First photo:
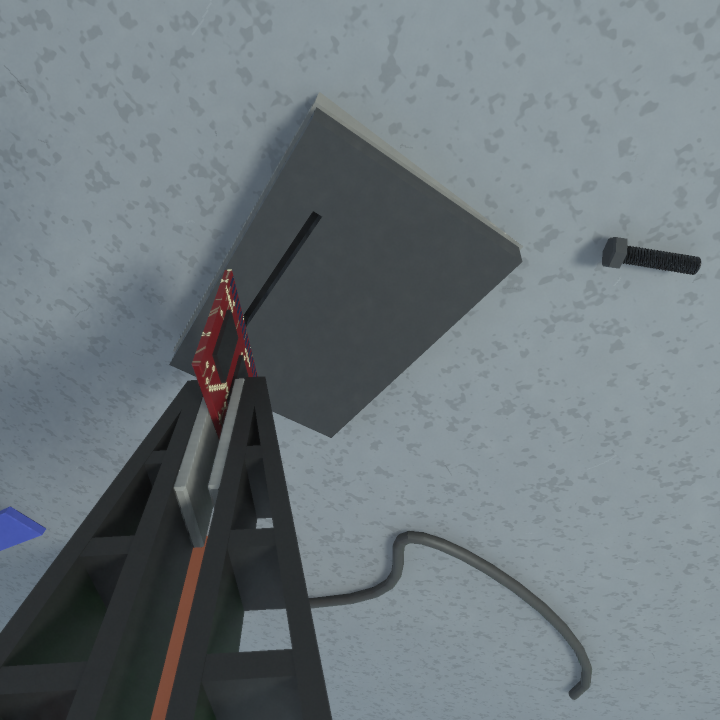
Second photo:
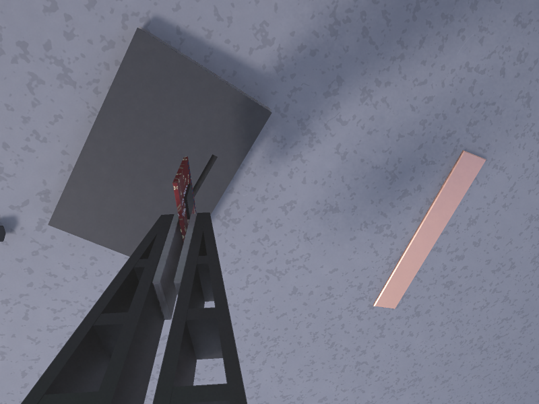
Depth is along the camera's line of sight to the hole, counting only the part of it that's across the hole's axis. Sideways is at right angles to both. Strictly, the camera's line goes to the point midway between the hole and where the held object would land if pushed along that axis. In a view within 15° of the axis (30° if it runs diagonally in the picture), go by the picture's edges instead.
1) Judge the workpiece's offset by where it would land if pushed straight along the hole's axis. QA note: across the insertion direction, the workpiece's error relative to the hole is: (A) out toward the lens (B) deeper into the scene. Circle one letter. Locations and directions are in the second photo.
A
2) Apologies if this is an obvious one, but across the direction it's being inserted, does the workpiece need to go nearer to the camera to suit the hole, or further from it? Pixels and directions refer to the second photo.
further
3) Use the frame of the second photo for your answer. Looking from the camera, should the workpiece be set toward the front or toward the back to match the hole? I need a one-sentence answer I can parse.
It should be set toward the back.
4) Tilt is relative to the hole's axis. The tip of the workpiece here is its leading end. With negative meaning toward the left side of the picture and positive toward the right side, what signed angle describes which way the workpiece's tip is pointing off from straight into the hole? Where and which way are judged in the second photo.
+3°
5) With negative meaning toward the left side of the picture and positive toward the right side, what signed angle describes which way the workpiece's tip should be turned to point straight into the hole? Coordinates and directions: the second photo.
-3°
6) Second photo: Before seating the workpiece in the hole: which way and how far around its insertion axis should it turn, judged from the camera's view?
clockwise 35°
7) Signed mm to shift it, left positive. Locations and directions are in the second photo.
2.0 mm
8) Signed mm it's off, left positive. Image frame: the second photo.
-2.0 mm
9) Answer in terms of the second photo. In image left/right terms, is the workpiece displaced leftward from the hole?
No
